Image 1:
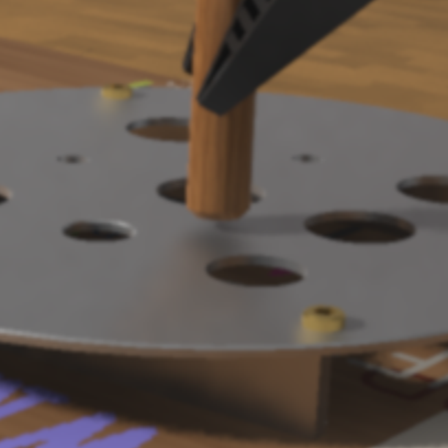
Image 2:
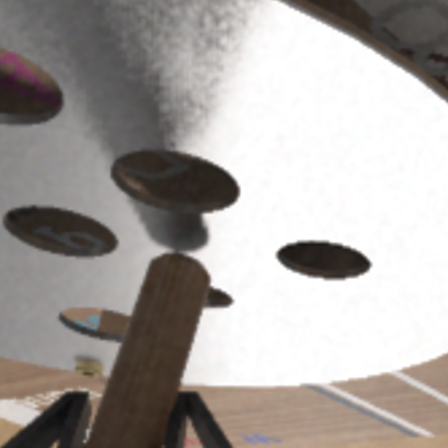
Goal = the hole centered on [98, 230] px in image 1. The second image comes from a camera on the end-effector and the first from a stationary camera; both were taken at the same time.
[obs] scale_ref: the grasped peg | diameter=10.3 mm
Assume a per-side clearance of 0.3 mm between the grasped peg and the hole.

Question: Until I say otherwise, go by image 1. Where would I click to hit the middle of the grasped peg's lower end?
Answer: (218, 216)
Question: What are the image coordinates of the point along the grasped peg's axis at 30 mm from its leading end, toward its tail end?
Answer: (227, 29)
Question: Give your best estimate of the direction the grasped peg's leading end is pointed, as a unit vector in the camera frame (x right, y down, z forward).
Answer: [-0.05, 1.00, 0.02]
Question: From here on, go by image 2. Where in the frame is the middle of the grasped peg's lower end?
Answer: (183, 263)
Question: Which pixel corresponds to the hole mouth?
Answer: (202, 296)
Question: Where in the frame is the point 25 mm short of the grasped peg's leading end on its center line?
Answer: (126, 436)
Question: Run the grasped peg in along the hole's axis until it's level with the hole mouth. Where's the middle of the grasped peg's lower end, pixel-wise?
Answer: (185, 252)
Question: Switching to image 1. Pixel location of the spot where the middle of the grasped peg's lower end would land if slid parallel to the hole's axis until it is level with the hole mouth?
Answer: (217, 227)
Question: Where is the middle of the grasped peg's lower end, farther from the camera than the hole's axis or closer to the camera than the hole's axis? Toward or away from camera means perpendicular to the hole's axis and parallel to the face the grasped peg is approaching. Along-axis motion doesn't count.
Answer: Farther
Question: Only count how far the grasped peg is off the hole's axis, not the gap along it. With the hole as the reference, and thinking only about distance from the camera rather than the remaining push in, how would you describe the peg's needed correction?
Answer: Closer to the camera
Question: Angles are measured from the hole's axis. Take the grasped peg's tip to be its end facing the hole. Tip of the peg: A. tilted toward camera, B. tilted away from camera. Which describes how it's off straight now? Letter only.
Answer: A
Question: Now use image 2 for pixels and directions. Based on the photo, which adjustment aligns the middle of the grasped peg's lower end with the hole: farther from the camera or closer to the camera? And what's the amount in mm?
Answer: Farther, 18 mm
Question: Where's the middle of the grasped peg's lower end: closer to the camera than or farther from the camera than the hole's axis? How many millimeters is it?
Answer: Closer, 18 mm
